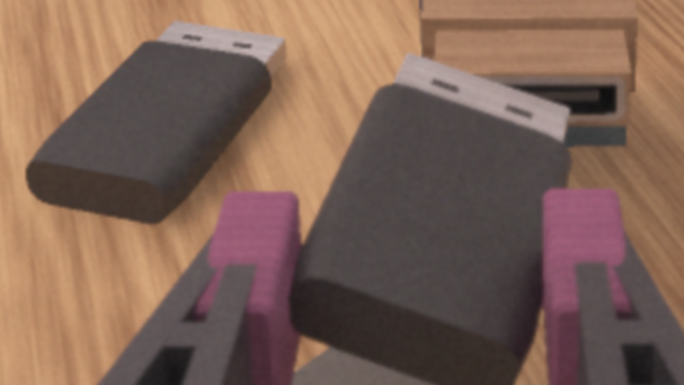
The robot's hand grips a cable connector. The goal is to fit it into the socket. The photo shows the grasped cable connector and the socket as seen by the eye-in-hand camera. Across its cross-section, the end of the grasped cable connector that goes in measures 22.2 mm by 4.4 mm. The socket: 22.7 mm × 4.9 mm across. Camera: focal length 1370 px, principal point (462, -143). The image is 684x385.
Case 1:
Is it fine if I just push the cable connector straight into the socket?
Not yet. Tilt the cable connector's rear end 10° right, pivoting on its tip. Twist it 16° counterclockwise, as seen from its rear end. Move the cable connector 6.3 mm right and 4.1 mm away from the camera. Then push it straight in.
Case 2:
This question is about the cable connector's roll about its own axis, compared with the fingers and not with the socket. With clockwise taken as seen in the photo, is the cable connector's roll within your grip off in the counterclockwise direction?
No
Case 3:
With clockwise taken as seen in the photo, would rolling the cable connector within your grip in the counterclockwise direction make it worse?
No
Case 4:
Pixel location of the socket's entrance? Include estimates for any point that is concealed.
(532, 99)
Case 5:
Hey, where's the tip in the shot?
(484, 93)
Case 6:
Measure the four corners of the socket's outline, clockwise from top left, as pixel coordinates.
(446, 84), (617, 83), (616, 114), (447, 115)
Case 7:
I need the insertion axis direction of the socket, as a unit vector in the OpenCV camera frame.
[0.01, -0.40, 0.92]
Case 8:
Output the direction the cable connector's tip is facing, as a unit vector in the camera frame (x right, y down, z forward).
[0.19, -0.37, 0.91]
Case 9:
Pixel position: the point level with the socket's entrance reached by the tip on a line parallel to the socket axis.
(484, 74)
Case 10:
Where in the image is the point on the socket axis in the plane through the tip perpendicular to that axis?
(533, 118)
